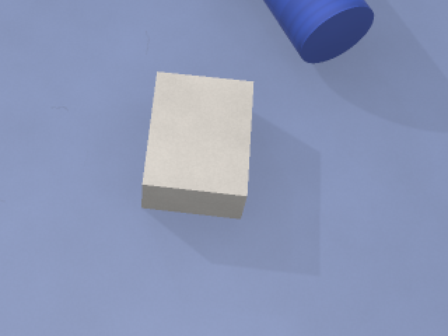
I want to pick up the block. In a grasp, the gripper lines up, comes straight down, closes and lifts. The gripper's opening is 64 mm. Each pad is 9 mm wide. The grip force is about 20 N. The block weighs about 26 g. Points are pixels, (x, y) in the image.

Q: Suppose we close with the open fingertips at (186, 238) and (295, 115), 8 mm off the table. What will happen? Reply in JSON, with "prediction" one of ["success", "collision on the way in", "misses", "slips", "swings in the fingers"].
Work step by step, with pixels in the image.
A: Way in: clear.
The fingers overlap it by 10 mm from their tips.
They meet a corner or a slope.
That's too steep for friction to hold.
Answer: {"prediction": "slips"}
